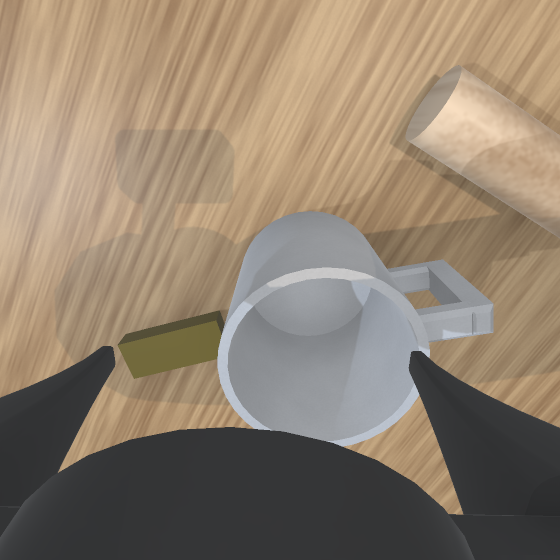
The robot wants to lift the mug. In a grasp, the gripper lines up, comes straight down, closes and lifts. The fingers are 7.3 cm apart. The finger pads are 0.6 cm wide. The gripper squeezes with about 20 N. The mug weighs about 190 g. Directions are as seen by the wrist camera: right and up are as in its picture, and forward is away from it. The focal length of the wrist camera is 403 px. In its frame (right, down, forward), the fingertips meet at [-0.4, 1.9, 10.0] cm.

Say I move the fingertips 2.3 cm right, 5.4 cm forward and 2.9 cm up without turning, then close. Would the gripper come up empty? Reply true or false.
true

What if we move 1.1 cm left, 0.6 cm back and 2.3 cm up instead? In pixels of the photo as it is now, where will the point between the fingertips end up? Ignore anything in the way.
[213, 263]

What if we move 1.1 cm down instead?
[261, 403]
